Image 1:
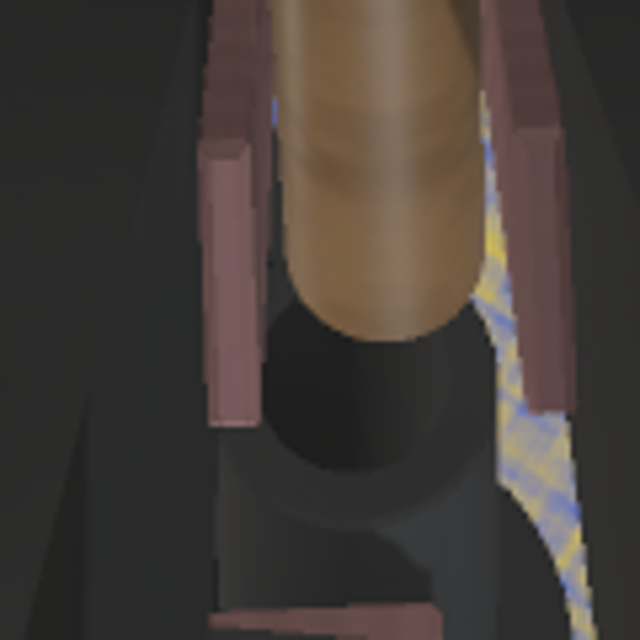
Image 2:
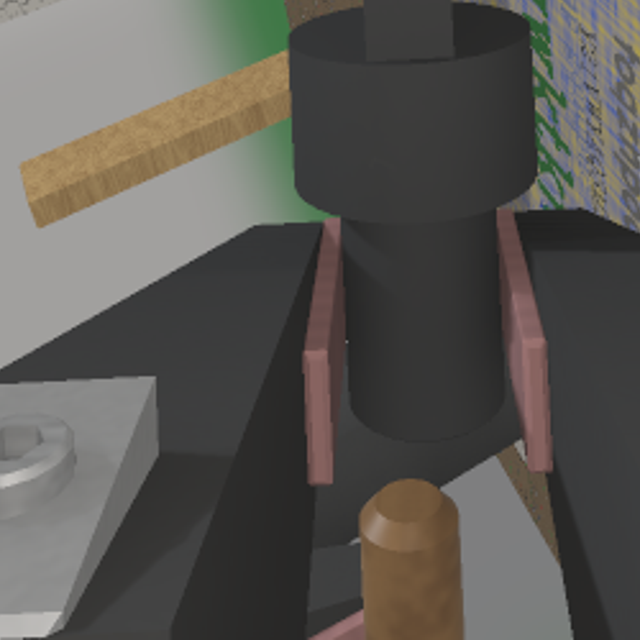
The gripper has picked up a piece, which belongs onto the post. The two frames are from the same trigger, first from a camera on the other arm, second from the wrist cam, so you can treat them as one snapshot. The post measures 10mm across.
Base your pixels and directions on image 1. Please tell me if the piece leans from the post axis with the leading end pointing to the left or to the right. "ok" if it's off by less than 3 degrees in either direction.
ok
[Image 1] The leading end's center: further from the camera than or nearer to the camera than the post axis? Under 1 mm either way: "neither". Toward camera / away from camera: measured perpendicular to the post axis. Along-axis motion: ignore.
further
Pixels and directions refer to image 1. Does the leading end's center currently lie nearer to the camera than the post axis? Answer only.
no
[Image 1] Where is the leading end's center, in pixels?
[352, 373]
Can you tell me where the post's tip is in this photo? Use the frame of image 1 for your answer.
[386, 266]
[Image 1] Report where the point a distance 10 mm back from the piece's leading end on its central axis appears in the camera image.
[356, 498]
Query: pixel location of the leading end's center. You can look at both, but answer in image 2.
[427, 395]
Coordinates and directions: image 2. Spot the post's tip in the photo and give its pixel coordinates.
[408, 500]
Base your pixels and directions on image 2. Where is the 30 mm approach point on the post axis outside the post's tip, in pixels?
[393, 196]
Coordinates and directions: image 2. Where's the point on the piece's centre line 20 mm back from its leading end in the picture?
[417, 191]
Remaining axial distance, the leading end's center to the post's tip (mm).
11 mm
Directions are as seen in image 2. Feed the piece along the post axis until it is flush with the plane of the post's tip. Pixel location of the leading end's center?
[433, 512]
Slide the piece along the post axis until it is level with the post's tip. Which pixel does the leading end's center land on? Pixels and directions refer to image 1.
[345, 223]
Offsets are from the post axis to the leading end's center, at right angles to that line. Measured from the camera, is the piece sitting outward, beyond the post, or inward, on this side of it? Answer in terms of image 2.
Inward
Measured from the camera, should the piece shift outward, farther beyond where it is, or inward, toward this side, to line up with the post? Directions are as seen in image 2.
Outward
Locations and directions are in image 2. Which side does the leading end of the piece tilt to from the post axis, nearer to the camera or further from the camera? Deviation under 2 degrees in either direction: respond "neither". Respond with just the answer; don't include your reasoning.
neither
